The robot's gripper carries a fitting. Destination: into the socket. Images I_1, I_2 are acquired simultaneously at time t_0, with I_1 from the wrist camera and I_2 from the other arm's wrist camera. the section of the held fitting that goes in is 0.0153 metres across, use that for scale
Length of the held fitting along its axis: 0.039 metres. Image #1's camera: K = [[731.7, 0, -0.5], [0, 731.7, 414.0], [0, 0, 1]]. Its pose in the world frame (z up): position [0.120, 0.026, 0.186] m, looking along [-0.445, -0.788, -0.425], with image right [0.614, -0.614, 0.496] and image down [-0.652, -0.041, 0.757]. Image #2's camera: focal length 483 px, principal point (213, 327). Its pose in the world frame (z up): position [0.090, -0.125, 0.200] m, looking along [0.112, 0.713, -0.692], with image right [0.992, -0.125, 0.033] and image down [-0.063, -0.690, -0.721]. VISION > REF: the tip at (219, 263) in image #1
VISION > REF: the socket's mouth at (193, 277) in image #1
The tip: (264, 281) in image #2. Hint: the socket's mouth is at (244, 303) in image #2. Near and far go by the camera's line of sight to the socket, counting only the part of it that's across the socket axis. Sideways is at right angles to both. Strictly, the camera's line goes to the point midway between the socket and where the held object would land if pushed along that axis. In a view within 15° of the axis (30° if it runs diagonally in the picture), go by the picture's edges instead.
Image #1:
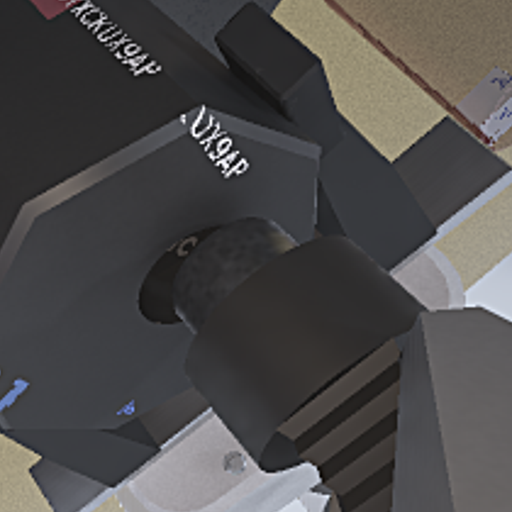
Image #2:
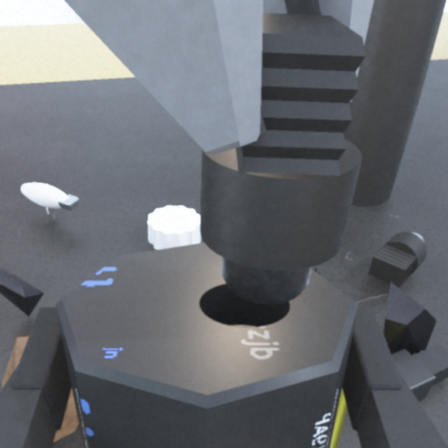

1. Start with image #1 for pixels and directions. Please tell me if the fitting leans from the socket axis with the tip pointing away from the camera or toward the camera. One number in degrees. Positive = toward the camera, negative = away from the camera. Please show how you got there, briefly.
If it were straight, the fitting would be seen about 55° from end-on
It's seen about 61° from end-on
Its back end leans 61 - 55 = 6° away from the camera, so its tip points toward the camera
Answer: 6
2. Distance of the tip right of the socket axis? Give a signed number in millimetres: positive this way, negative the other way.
3.4
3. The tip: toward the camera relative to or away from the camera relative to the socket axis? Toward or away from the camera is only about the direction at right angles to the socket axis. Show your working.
Image #1: tip at (219, 263), socket at (193, 277)
Image #2: tip at (264, 281), socket at (244, 303)
Let g be the gap along the axis, d the offset away from image #1's camera, and s the offset to the right in image #1
s ≈ 3.4 mm
In image #1 it looks 0.7 mm out along the axis: 0.82 g + 0.58 d - 0.01 s = 0.7
In image #2 it looks 4.0 mm out along the axis: 0.87 g - 0.5 d + 0.02 s = 4.0
Solving: g = 2.9 mm, d = -2.8 mm
Answer: toward
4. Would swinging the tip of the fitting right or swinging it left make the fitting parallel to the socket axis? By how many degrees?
right, 2°
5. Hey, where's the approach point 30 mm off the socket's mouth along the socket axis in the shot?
(341, 456)
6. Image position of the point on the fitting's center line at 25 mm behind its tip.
(362, 416)
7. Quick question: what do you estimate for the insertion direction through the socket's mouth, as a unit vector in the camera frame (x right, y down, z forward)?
[-0.37, -0.74, 0.57]
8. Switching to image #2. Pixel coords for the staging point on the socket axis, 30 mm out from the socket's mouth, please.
(253, 119)
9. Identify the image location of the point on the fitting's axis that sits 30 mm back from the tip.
(287, 98)
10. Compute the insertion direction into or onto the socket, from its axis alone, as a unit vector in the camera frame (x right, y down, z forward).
[-0.01, 0.84, 0.54]
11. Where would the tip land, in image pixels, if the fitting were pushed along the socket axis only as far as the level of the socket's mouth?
(263, 295)
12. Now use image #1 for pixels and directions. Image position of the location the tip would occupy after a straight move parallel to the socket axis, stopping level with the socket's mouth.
(207, 249)
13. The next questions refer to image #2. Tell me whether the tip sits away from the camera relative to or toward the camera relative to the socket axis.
away
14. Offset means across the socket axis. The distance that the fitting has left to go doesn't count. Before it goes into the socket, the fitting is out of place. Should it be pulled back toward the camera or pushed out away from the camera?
Pulled back
